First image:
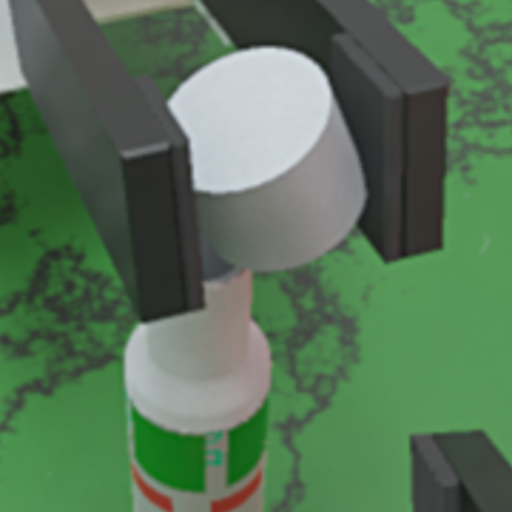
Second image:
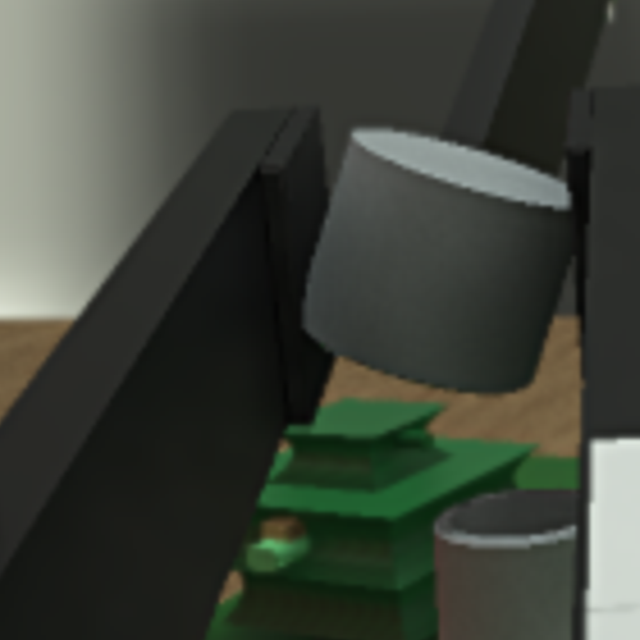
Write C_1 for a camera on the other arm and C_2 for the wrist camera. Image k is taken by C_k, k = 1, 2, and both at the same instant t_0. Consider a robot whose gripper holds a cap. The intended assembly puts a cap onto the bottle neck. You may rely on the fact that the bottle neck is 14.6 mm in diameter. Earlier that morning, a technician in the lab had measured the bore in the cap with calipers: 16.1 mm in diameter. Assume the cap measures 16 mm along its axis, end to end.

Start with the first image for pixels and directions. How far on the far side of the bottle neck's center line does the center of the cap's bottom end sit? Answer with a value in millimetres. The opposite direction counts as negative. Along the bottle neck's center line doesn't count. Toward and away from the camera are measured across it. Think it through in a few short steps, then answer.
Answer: The first image: lower end at [284, 202], bottle neck at [197, 247]
The second image: lower end at [416, 347], bottle neck at [524, 513]
Let g be the gap along the axis, d the offset away from the first image's camera, and s the offset to the right in the first image
s ≈ 10.8 mm
In the first image it looks 5.5 mm out along the axis: 0.67 g + 0.74 d - 0.03 s = 5.5
In the second image it looks 14.1 mm out along the axis: 0.96 g - 0.25 d + 0.12 s = 14.1
Solving: g = 12.5 mm, d = -3.4 mm
Final answer: -3.4

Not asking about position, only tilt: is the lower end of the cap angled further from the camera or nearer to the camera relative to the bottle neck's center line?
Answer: further

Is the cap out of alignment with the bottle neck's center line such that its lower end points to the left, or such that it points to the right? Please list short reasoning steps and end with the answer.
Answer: Lower end at [284, 202]
10 mm back along its center line: [258, 151]
If it were straight, that would be at [288, 142]
The difference has a component of 29.6 px to the left
At about 8.59 px/mm, that's 29.6 / 8.59 = 3.4 mm
Its back end leans asin(3.4 / 10) = 20° that way, so its lower end points to the right
Final answer: right

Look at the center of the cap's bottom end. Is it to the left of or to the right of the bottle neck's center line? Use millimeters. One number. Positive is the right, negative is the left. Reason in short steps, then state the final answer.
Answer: Lower end at [284, 202], bottle neck at [197, 247]
Gap along the axis ≈ 12.4 mm
Pushed straight on, it lands at [279, 269]
Its miss has a component of 83.1 px to the right
Scale that way ≈ 7.71 px/mm
Offset = 83.1 / 7.71 = 10.8 mm
Final answer: +10.8

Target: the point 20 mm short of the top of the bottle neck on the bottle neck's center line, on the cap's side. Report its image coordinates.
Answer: [197, 134]

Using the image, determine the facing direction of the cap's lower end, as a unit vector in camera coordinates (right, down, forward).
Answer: [0.33, 0.53, 0.78]

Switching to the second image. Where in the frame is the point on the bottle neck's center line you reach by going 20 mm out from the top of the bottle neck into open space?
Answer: [509, 263]

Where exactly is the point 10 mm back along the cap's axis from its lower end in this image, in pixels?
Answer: [451, 234]

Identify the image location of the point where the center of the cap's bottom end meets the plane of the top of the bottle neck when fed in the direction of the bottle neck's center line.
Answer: [424, 496]

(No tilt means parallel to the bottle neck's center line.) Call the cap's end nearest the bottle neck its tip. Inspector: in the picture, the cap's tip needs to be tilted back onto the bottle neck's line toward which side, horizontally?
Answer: Right
